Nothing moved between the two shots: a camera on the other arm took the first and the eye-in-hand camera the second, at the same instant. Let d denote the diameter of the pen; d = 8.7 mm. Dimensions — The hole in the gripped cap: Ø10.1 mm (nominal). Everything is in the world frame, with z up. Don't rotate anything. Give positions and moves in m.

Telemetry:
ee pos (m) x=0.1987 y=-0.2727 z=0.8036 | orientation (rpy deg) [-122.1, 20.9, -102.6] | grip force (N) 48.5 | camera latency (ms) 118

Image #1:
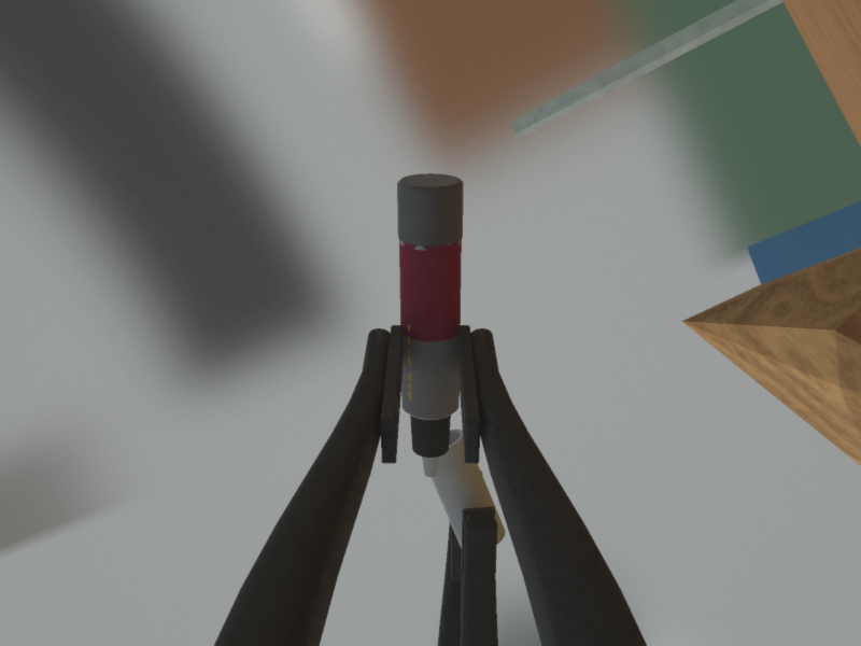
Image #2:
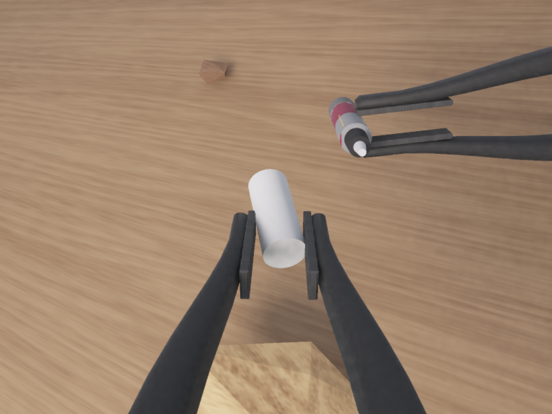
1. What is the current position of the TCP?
x=0.1987 y=-0.2727 z=0.8036

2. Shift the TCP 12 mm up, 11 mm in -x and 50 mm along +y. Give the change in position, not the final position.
x=-0.0110 y=0.0500 z=0.0120

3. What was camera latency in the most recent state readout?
118 ms
